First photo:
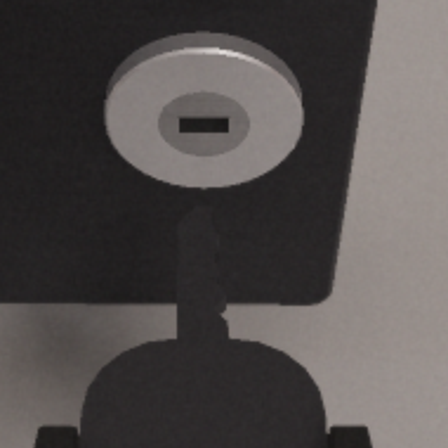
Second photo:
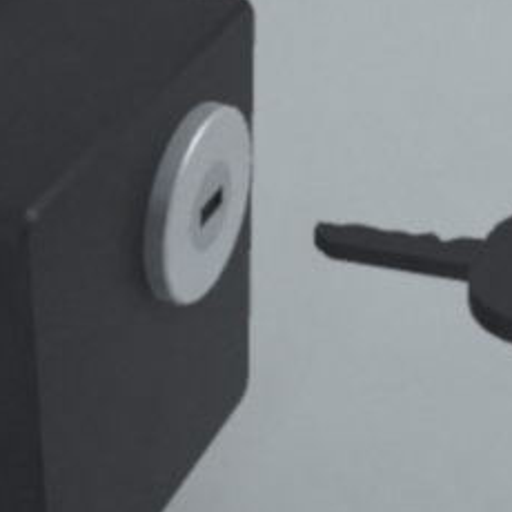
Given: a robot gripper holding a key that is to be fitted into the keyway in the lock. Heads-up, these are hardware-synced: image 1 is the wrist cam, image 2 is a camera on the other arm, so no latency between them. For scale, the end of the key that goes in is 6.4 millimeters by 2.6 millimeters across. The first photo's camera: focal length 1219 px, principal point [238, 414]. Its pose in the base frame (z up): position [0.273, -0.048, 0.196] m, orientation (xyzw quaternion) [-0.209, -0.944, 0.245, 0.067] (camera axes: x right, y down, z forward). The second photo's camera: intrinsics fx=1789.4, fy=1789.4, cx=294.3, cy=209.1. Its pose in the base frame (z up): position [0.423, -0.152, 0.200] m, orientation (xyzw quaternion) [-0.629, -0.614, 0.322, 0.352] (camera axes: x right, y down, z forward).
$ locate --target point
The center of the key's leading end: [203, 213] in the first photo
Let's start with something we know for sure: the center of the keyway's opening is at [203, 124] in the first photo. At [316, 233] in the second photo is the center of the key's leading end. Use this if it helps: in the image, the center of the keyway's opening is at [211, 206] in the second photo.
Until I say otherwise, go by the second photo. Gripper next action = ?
Tilt the key's rear end 4.5 deg down in the image and 2.8 deg away from the camera, pivoting on its tip. Then push it straight in.
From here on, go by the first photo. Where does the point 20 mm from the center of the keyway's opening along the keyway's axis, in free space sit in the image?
[203, 244]
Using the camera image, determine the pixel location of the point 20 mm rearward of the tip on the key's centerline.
[203, 335]
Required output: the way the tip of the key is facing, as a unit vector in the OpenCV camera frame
[-0.02, -0.82, 0.57]
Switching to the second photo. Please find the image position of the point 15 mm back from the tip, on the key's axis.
[427, 252]
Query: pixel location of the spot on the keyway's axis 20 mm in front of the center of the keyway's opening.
[352, 242]
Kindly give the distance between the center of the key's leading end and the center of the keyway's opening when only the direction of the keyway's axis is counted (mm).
15.0
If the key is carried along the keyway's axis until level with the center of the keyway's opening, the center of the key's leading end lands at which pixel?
[211, 207]
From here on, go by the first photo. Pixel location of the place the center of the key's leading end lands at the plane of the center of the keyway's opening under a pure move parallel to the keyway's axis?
[204, 125]
